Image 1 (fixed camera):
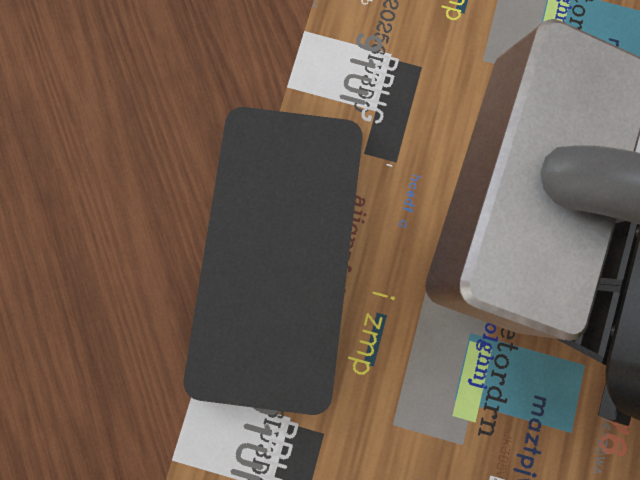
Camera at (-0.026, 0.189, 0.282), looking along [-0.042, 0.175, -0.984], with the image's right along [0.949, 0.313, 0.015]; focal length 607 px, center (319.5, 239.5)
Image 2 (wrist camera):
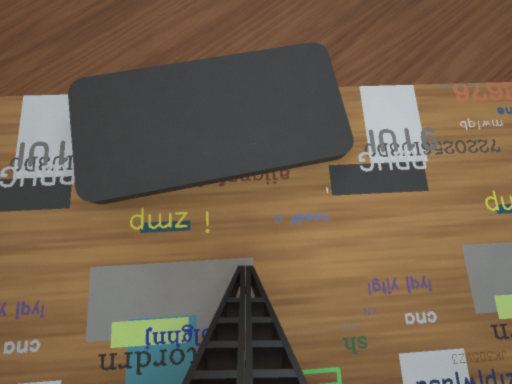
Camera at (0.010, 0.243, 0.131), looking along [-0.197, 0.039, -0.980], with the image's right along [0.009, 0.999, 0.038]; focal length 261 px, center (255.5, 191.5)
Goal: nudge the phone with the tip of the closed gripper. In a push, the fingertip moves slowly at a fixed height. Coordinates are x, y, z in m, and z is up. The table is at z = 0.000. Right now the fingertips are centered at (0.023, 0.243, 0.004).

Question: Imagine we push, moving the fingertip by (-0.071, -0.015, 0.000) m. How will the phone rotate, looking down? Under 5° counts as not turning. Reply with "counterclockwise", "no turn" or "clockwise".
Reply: no turn
